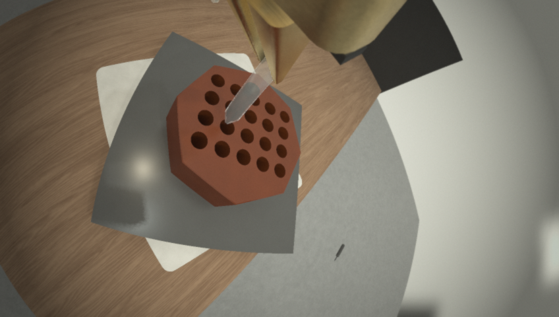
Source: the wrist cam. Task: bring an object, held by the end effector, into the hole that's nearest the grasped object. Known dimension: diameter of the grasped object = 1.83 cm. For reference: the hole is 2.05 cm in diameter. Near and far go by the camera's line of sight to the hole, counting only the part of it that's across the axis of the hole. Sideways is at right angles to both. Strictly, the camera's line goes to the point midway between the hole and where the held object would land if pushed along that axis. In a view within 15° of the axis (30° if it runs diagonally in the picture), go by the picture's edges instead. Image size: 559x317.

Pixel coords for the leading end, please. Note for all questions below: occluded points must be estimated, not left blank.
[226, 122]

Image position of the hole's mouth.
[227, 127]

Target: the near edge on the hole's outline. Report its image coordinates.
[221, 131]

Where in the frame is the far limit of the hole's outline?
[232, 122]

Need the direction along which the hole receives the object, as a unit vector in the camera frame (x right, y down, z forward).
[-0.65, 0.23, 0.72]

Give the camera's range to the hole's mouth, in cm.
25.0 cm

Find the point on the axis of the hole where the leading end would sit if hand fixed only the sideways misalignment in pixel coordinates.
[232, 123]

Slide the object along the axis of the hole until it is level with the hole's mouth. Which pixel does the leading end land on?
[222, 125]

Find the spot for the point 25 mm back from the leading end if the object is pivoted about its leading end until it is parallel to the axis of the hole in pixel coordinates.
[237, 113]

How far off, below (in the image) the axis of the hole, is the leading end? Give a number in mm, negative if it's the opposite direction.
-4.9

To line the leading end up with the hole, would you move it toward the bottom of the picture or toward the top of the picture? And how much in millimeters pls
4.9 mm down

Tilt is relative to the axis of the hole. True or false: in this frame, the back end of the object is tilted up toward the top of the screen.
True

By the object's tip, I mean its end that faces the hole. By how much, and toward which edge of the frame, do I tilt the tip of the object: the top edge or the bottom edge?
9° toward the top edge
